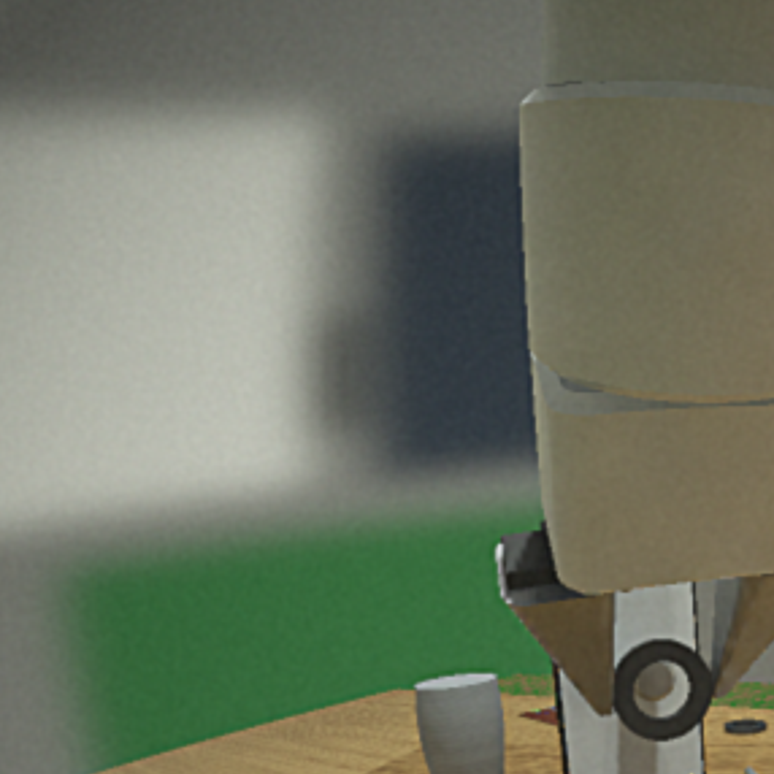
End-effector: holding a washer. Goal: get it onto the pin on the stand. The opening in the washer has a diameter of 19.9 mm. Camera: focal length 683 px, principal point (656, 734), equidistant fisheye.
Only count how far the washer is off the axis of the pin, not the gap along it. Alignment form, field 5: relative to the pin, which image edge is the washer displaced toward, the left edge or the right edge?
Left edge
